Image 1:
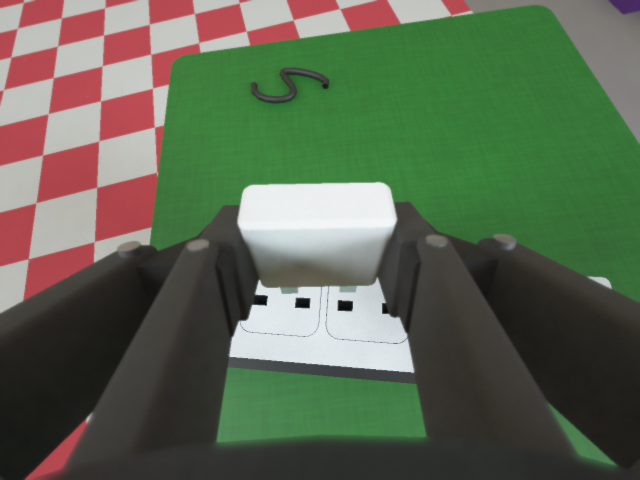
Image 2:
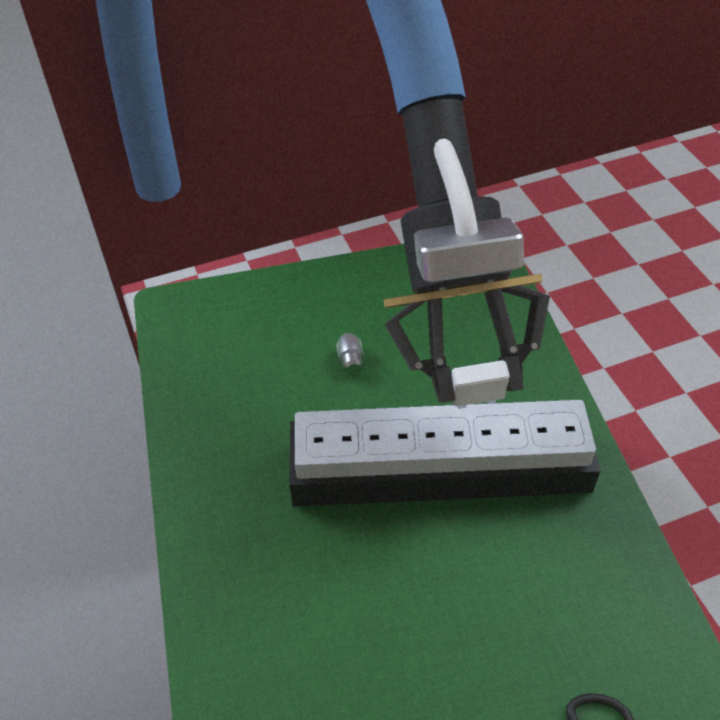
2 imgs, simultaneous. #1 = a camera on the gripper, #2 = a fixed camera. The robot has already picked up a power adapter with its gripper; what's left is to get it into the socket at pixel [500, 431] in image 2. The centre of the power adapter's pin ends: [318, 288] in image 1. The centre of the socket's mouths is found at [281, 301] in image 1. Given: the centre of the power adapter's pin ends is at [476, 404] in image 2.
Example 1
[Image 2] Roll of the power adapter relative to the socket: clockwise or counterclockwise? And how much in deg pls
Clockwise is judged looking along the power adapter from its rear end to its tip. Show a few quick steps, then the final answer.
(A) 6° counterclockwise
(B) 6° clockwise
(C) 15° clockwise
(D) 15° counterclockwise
Across its tip, its midline runs from [457, 407] to [494, 400]
Matched to the socket, that would run from [457, 405] to [495, 402]
So it's rolled about 6° counterclockwise
Answer: A
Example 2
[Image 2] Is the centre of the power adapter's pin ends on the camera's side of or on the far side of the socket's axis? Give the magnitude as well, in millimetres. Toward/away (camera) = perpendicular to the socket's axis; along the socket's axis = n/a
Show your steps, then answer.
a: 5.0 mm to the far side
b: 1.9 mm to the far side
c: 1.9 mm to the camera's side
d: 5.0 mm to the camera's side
Image 2: tip at [476, 404], socket at [500, 431]
Image 1: tip at [318, 288], socket at [281, 301]
Let g be the gap along the axis, d the offset away from image 2's camera, and s the offset to the right in image 2
s ≈ -21.3 mm
In image 2 it looks 17.0 mm out along the axis: 0.59 g + 0.81 d + 0.02 s = 17.0
In image 1 it looks -13.3 mm across the axis (down is positive): 0.91 d + 0.41 s = -13.3
Solving: g = 36.4 mm, d = -5.0 mm
Answer: d
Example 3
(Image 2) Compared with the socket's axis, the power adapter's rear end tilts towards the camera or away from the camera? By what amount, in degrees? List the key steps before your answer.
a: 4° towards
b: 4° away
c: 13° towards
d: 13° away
If it were straight, the power adapter would be seen about 38° from end-on
It's seen about 25° from end-on
Its rear end leans 38 - 25 = 13° towards the camera, so its tip points away from the camera
Answer: c
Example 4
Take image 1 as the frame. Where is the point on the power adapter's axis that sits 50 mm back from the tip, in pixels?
[316, 203]
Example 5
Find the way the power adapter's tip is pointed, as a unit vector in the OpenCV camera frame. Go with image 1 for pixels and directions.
[0.00, 0.56, 0.83]
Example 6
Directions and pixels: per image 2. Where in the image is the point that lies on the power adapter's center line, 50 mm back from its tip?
[480, 373]
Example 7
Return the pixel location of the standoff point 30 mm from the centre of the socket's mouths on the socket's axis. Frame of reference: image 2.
[504, 408]
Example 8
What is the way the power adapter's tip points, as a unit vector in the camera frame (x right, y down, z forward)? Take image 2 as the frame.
[0.05, 0.47, 0.88]
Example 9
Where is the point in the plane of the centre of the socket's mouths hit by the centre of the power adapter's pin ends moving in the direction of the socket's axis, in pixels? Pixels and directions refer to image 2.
[472, 432]
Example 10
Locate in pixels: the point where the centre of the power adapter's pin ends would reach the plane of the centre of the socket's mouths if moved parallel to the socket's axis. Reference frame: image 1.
[324, 305]
